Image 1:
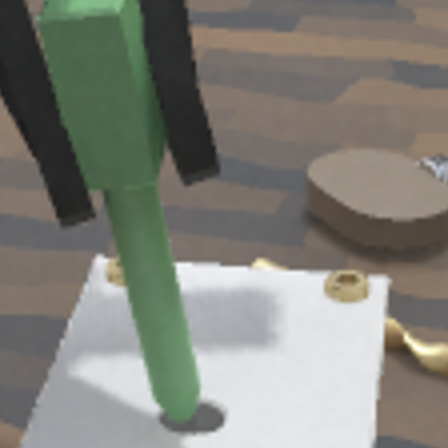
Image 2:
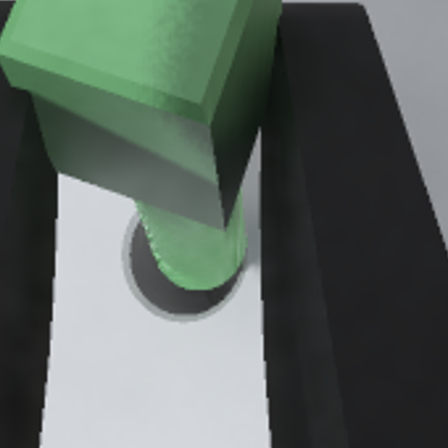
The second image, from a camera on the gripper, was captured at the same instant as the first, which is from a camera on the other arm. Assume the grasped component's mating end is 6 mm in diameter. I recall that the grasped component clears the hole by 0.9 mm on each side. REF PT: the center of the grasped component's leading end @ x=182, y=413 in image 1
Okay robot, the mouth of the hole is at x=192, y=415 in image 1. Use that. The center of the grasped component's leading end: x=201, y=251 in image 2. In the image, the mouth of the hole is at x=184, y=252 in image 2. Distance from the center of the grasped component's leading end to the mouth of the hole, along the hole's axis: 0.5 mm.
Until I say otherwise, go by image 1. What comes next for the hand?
Swing the grasped component's rear end 11 deg right and 8 deg away from the camera, pivoting on its tip. Shift the grasped component 1 mm right. Then guide it straight in.

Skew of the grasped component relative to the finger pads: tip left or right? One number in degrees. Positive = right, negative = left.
-4
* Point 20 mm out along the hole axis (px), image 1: x=194, y=262
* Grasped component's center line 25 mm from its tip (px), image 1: x=141, y=237
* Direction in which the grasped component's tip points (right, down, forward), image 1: [0.19, 0.69, 0.70]
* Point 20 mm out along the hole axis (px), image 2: x=89, y=223
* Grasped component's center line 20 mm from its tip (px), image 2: x=186, y=183
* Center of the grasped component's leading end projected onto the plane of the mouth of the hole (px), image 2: x=203, y=252
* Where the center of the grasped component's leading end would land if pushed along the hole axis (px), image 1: x=182, y=416
